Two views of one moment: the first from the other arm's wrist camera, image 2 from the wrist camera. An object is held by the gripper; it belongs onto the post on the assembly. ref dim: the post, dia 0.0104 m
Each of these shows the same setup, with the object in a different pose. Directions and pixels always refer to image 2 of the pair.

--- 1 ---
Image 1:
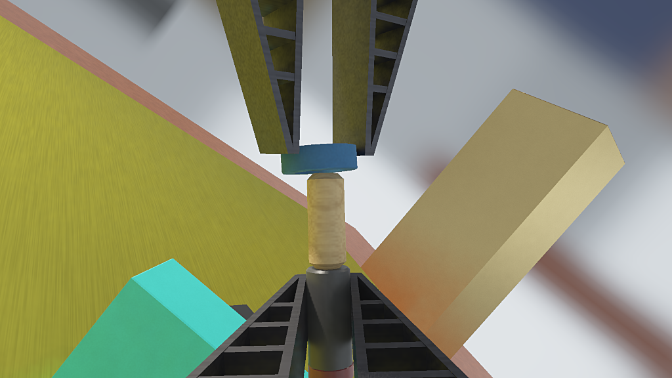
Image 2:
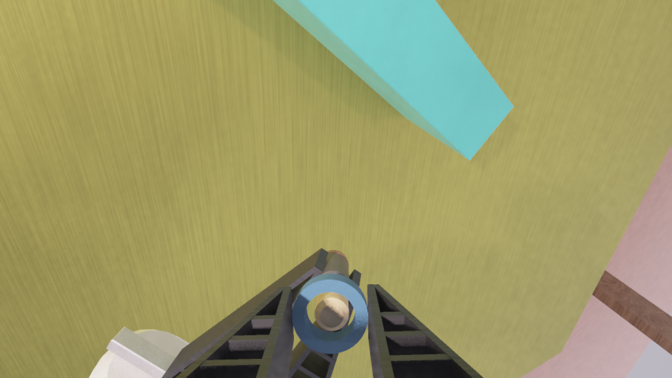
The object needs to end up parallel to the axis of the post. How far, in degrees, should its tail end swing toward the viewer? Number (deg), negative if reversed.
-2
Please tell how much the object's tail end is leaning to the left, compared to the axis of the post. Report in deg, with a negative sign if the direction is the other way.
2
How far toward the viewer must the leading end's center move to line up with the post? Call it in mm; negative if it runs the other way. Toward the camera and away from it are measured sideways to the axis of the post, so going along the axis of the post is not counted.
-2.6
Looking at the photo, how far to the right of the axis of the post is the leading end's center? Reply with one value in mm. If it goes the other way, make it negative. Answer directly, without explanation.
-0.3

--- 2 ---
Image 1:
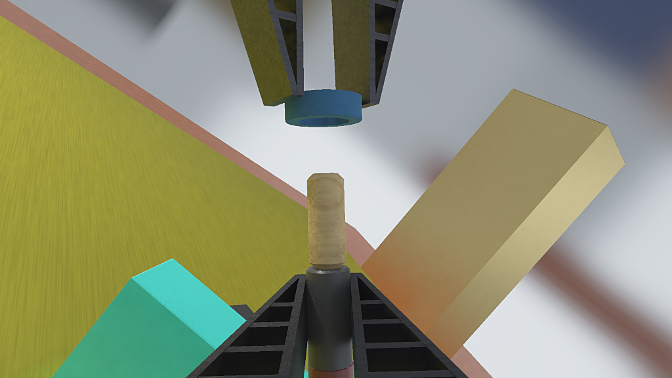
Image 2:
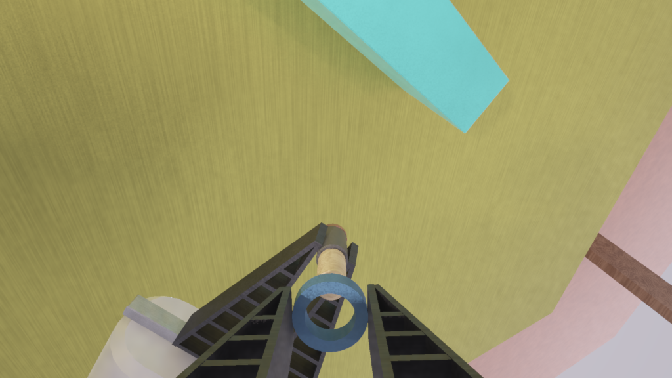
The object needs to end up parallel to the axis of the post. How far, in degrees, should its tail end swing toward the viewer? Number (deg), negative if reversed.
0
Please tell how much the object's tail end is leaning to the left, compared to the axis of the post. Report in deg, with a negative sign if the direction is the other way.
0
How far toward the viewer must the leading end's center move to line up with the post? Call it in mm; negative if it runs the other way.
0.0
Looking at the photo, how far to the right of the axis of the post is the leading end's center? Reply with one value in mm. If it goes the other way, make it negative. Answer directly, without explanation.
0.0

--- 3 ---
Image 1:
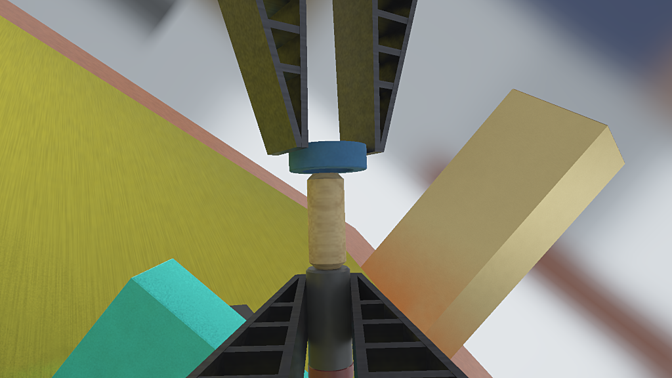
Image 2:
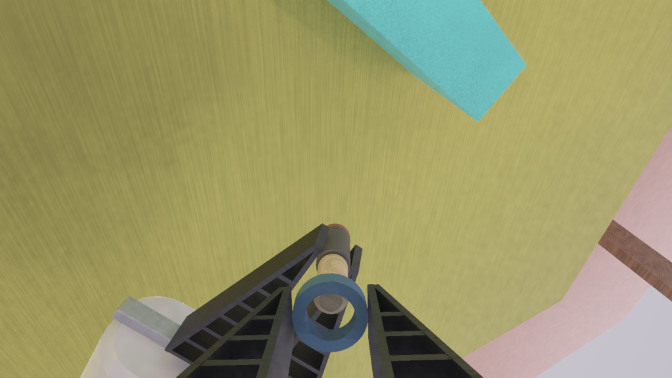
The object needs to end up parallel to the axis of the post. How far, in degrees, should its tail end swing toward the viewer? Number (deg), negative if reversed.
-2
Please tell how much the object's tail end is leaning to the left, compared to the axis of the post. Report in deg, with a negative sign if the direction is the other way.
-1
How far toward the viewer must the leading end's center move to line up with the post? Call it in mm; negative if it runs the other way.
1.7

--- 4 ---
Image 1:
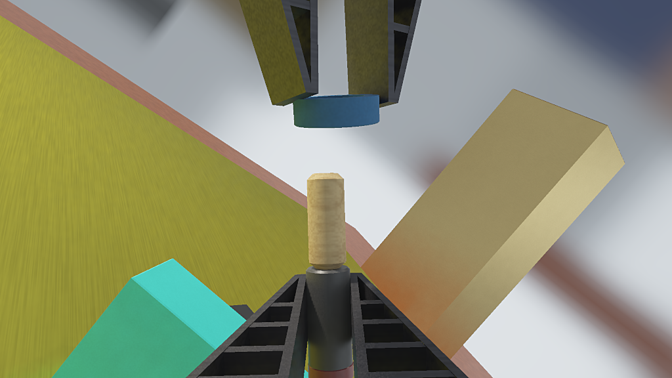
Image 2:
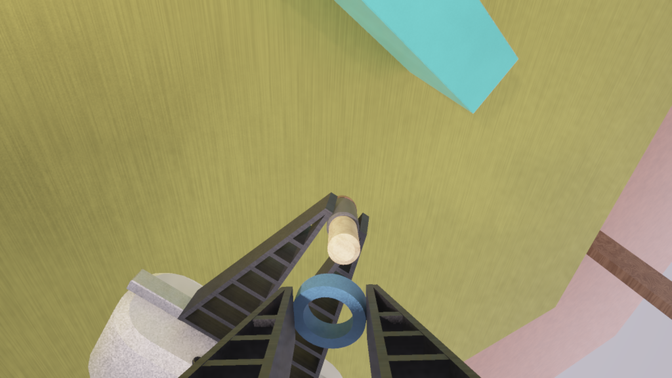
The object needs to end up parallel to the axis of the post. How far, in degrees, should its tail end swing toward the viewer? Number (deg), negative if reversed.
12
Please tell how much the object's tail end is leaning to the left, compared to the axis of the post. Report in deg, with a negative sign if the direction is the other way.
8
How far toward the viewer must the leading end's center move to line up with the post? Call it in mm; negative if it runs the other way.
12.4
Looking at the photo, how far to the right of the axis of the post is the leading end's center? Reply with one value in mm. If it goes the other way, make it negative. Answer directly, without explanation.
-3.8

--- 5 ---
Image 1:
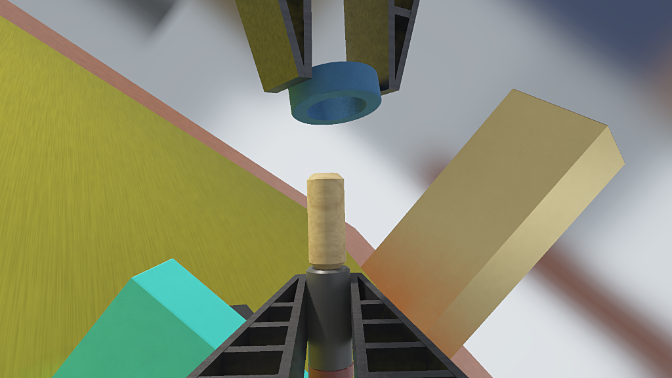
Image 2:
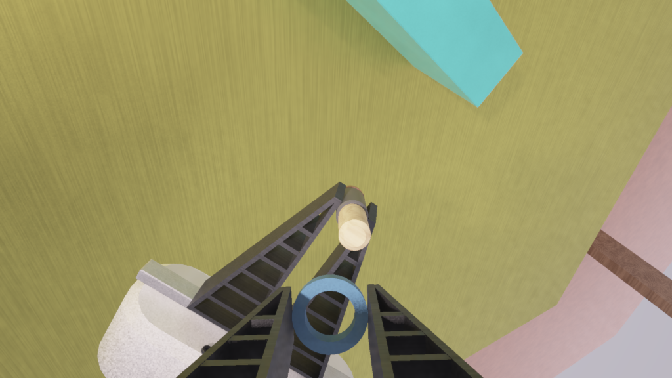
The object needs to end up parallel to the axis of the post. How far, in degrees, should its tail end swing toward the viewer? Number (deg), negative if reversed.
-13
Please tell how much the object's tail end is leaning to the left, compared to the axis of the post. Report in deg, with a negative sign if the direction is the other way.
-1
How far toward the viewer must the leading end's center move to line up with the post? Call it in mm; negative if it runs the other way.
18.2
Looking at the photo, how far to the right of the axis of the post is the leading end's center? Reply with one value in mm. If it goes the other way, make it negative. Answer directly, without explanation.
-8.3

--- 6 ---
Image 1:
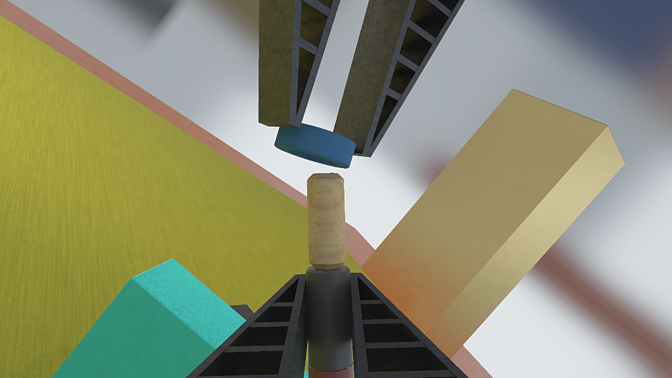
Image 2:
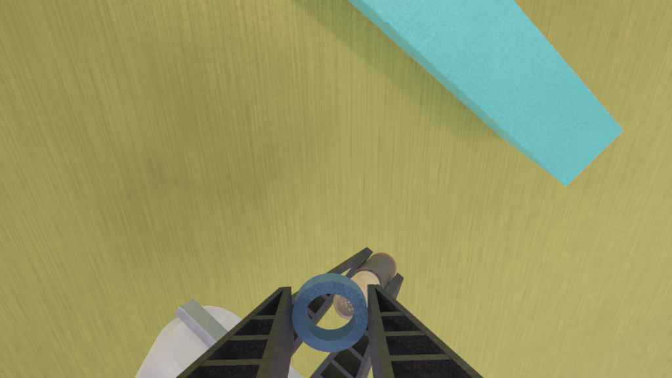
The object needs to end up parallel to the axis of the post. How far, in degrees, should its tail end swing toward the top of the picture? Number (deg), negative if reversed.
9
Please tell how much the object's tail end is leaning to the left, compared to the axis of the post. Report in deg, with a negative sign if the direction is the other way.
-16
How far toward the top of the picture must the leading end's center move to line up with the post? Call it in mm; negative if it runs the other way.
-0.3
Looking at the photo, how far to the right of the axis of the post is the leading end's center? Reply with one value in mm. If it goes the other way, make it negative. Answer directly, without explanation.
-4.2
